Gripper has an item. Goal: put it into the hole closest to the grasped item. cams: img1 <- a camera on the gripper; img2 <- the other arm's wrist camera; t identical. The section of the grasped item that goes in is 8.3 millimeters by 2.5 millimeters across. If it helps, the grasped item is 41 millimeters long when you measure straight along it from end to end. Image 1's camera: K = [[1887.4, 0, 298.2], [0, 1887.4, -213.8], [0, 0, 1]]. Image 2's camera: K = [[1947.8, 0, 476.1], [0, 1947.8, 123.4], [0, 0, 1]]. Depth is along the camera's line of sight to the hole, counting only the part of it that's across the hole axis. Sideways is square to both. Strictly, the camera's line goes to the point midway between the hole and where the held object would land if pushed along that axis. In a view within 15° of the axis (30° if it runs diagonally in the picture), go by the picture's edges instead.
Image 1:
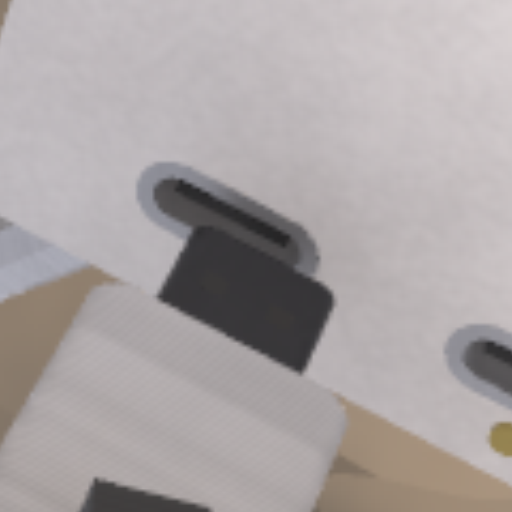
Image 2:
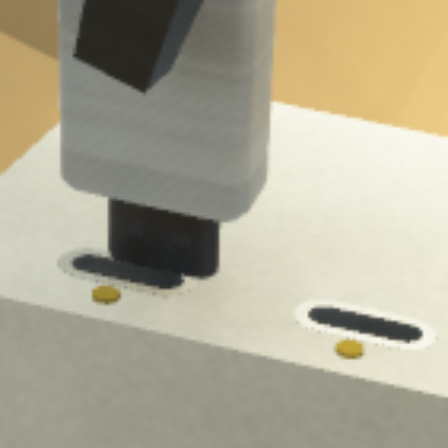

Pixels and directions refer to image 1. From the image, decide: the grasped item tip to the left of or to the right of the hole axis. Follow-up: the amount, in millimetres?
2.7 mm right

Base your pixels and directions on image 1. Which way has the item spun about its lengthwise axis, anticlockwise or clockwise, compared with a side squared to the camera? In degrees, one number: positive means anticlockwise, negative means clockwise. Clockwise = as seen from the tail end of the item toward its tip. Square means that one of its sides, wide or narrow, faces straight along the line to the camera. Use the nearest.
0

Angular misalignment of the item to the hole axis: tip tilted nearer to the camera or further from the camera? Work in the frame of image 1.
nearer

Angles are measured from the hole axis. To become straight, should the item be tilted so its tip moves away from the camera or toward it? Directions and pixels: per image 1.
It should be tilted so its tip moves away from the camera.
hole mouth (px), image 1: [227, 224]
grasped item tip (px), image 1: [264, 266]
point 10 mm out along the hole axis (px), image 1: [157, 352]
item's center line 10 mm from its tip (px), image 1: [188, 419]
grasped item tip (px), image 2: [163, 262]
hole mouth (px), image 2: [127, 272]
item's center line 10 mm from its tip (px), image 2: [165, 147]
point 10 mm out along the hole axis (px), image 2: [135, 149]
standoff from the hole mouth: 1.5 mm
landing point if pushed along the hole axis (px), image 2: [162, 280]
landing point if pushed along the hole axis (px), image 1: [272, 248]

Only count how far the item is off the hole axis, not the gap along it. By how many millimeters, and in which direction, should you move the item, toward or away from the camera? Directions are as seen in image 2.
0.9 mm away from the camera

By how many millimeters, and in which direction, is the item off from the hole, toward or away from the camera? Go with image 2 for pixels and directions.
0.9 mm toward the camera
